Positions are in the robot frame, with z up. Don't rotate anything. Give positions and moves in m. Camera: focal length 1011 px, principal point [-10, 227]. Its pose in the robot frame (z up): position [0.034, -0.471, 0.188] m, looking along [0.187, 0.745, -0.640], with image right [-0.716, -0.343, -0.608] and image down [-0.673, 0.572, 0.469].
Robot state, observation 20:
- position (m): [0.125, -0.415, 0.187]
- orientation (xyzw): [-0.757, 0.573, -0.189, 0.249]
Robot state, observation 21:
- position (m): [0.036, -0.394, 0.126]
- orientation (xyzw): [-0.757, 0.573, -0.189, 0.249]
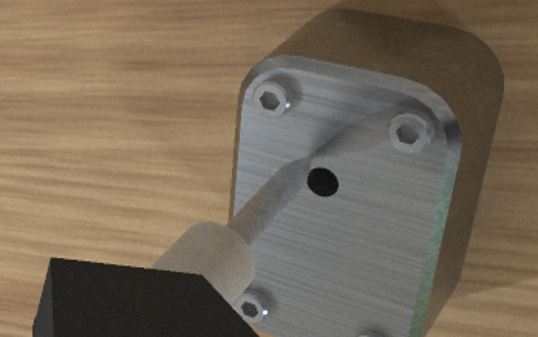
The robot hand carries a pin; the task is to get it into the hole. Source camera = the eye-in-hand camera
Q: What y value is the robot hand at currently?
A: -0.394
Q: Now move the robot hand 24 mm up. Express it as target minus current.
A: [0.000, 0.000, 0.024]
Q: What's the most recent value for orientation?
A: [-0.757, 0.573, -0.189, 0.249]
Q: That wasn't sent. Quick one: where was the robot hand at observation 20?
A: [0.125, -0.415, 0.187]
